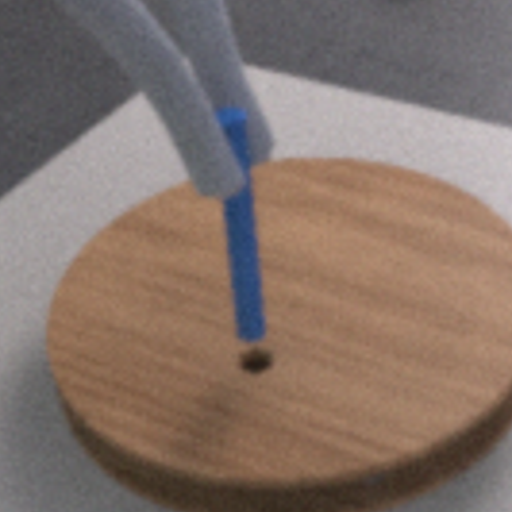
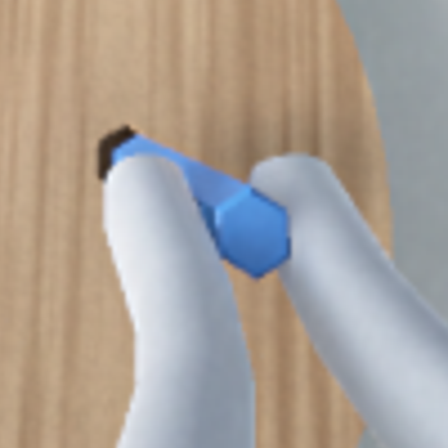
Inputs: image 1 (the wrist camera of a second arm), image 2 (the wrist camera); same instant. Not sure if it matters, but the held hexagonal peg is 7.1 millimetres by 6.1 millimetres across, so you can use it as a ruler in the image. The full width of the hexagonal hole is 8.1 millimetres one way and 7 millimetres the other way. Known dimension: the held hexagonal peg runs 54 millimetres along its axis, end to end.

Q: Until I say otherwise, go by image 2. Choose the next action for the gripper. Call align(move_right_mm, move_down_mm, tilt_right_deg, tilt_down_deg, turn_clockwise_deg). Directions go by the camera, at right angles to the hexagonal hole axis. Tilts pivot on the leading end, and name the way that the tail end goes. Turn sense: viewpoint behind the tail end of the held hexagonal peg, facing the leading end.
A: align(0.0, 0.1, 2, 0, 6)
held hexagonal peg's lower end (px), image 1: (251, 334)
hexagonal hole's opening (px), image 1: (255, 360)
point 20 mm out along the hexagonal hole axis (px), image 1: (245, 289)
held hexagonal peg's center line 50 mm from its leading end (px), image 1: (230, 132)
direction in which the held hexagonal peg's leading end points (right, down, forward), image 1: [0.03, 0.83, 0.56]
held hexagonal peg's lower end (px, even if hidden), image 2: (139, 166)
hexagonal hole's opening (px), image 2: (127, 160)
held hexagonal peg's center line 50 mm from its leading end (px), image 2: (242, 226)
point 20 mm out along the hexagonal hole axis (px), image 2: (162, 179)
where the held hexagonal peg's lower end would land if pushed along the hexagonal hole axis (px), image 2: (127, 159)
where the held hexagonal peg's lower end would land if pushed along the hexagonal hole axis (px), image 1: (255, 360)
